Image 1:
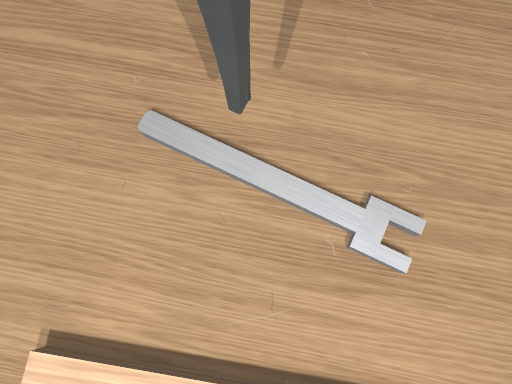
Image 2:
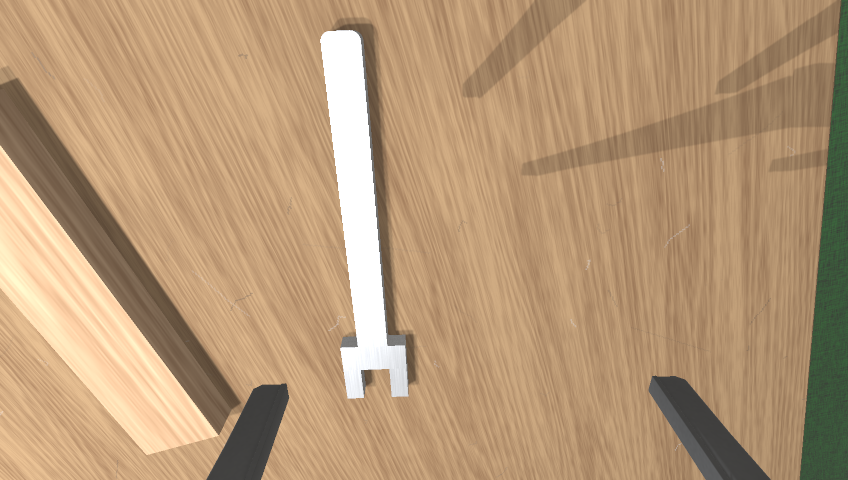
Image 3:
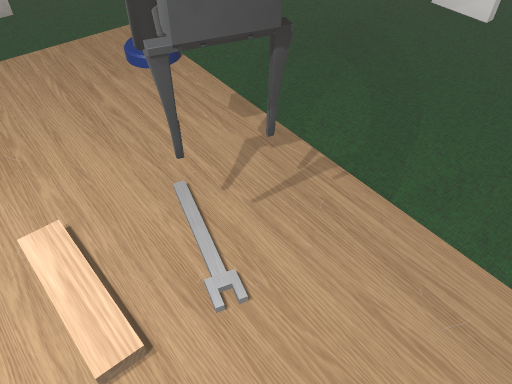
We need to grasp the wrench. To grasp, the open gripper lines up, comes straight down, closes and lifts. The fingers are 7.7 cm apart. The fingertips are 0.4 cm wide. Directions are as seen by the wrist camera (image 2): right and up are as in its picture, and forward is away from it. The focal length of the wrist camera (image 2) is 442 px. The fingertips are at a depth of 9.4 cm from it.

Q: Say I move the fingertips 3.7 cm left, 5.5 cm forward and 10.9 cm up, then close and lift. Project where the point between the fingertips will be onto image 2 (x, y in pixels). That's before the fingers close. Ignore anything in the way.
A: (342, 10)

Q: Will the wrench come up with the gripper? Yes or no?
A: No

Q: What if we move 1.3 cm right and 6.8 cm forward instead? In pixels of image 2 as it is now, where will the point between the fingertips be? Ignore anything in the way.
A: (485, 325)
